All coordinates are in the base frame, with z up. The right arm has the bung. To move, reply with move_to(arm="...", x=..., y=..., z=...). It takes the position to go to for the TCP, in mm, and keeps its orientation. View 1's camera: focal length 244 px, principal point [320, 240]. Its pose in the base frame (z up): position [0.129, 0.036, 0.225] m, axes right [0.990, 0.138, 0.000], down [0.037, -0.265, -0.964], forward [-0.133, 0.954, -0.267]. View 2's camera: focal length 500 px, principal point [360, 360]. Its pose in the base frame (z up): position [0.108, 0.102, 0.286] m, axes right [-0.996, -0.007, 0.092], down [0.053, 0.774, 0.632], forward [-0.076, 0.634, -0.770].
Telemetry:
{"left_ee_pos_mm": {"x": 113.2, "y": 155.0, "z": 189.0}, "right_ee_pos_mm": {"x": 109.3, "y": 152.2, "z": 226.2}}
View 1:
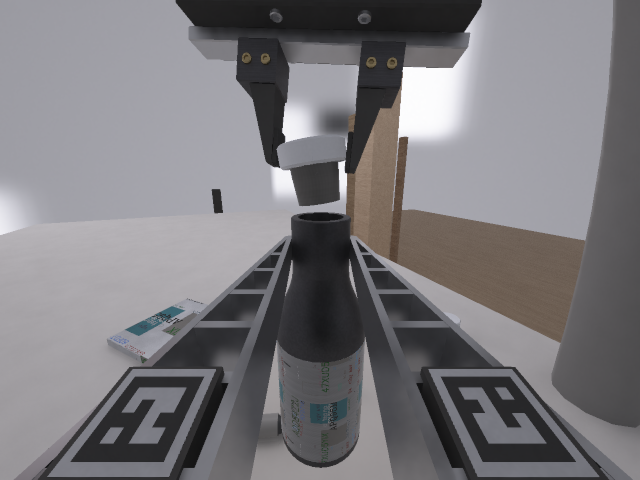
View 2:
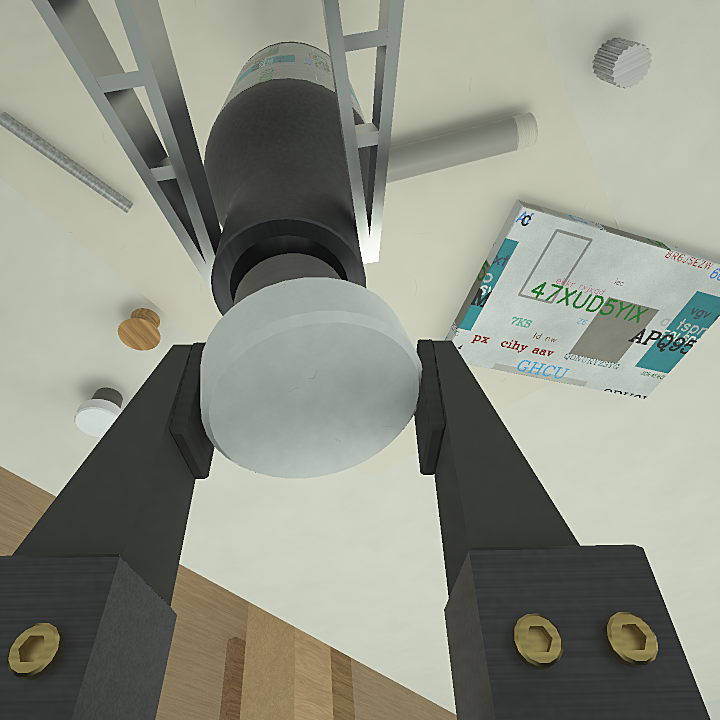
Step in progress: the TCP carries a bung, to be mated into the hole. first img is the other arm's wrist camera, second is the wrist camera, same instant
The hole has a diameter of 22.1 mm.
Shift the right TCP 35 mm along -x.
move_to(arm="right", x=74.3, y=152.2, z=226.2)
